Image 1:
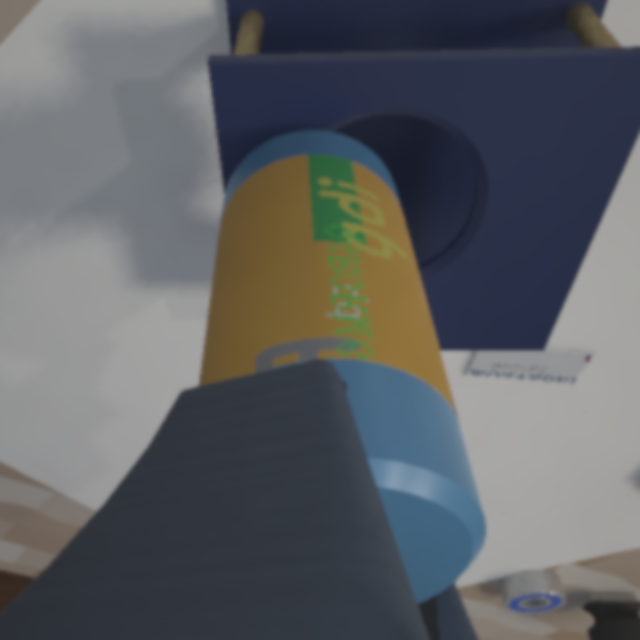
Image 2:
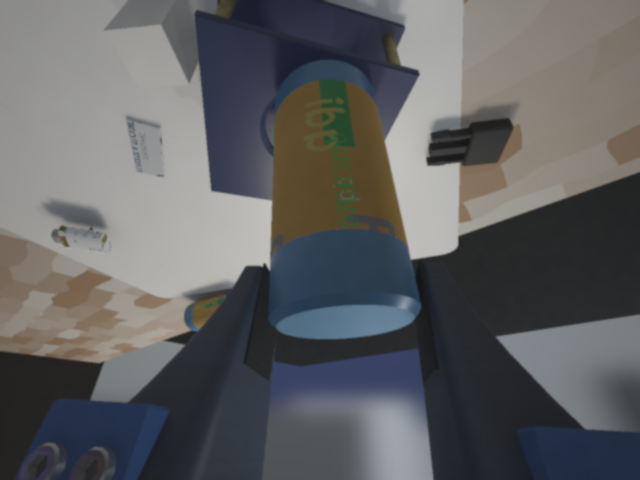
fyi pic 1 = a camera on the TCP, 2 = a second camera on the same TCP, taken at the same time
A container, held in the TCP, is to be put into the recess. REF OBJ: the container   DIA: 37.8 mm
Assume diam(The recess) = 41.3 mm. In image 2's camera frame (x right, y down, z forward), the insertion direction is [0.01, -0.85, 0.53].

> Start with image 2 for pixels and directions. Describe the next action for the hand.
Tilt the container's back end 3 degrees to the left and 3 degrees toward the viewer, pivoting on its leading end. Move the container 4.7 mm to the left and 15.3 mm away from the viewer. Then push it straight in.
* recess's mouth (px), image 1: (382, 211)
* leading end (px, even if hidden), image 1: (309, 213)
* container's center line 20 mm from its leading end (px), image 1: (313, 267)
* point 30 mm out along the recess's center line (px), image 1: (393, 302)
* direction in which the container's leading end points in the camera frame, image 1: [-0.01, -0.73, 0.68]
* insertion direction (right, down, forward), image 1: [0.03, -0.78, 0.63]
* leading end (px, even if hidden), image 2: (324, 106)
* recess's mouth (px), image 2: (312, 135)
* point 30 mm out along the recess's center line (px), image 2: (311, 187)
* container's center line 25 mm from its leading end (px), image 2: (329, 154)
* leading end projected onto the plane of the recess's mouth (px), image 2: (324, 102)
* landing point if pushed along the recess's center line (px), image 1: (309, 207)
